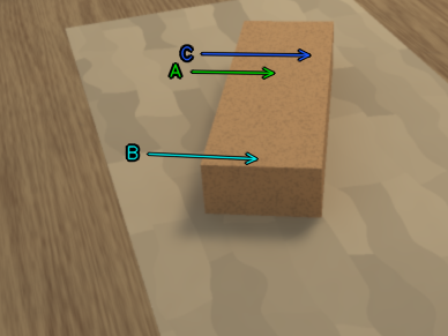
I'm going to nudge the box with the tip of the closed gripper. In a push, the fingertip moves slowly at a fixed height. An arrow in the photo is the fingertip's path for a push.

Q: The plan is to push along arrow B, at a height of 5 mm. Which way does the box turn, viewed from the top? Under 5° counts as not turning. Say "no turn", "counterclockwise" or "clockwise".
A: counterclockwise
